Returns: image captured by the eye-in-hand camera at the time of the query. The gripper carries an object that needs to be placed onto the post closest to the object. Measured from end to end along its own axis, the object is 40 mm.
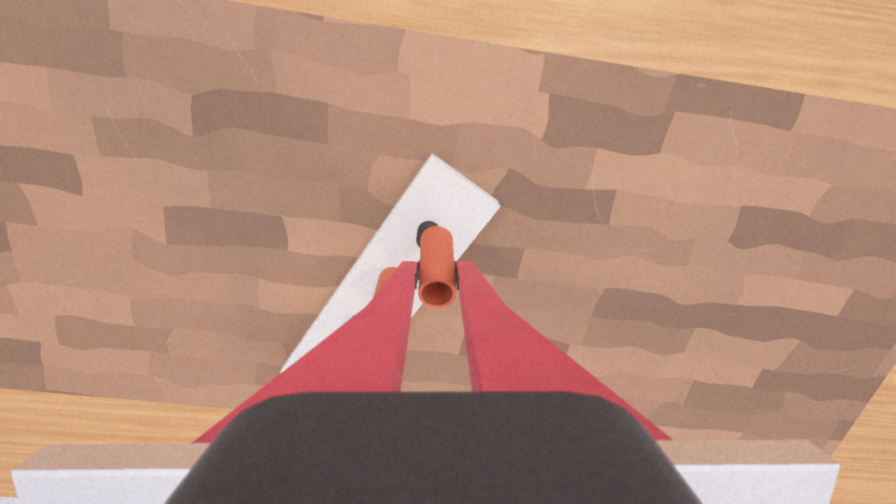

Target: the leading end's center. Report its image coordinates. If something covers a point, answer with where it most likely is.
x=436, y=239
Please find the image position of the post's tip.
x=428, y=242
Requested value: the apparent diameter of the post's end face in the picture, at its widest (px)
19
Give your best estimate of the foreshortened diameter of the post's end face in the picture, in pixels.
18
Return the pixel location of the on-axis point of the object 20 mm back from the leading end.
x=437, y=264
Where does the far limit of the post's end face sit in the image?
x=427, y=251
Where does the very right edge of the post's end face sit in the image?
x=437, y=243
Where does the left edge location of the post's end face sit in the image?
x=418, y=242
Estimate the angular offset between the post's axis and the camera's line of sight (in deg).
22
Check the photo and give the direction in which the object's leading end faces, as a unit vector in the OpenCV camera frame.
[-0.03, -0.57, 0.82]
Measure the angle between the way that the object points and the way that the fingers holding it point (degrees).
21
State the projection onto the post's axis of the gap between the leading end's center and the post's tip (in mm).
2
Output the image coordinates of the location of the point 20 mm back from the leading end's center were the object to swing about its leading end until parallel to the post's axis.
x=436, y=256
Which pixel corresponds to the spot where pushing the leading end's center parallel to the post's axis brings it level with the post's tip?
x=436, y=237
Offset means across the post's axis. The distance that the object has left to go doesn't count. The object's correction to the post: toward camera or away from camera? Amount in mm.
Away from camera, 3 mm.
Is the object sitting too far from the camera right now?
No
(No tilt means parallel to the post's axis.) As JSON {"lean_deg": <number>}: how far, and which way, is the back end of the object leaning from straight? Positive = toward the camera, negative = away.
{"lean_deg": -12}
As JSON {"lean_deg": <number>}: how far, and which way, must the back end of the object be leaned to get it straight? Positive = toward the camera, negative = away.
{"lean_deg": 12}
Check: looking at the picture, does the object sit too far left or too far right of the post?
Too far right
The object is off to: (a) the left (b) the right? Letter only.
b
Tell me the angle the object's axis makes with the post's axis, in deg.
12
